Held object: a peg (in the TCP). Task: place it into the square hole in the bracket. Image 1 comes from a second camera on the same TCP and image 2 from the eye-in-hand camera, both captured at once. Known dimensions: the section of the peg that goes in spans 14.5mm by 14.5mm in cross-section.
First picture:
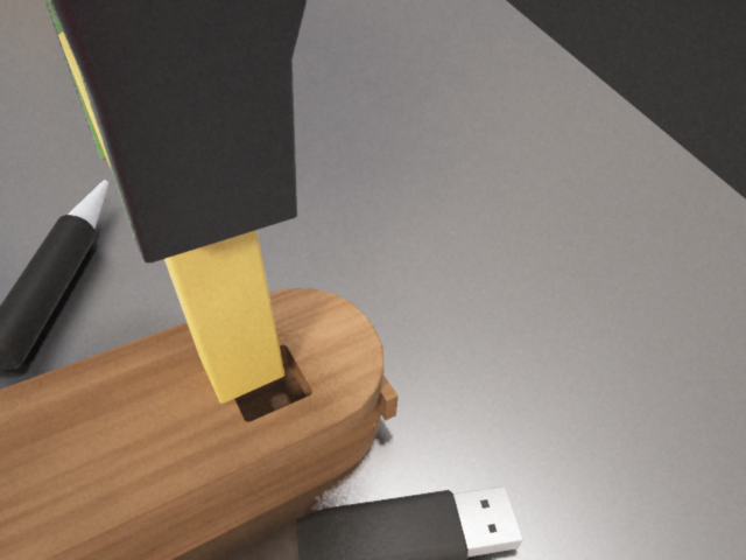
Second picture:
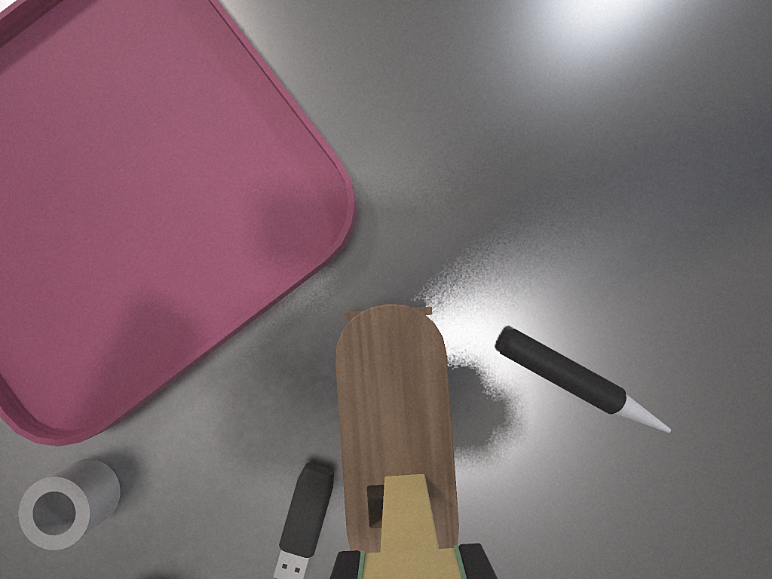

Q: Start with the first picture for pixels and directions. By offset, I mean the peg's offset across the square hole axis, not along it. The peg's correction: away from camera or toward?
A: Toward the camera.
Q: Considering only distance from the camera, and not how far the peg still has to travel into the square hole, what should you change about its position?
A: Move it closer to the camera
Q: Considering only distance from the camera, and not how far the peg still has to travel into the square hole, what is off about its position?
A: It is too far from the camera
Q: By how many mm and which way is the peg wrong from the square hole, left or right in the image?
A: 5 mm left
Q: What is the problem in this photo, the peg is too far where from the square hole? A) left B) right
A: A
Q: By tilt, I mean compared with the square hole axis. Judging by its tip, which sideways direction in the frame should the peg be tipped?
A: Left
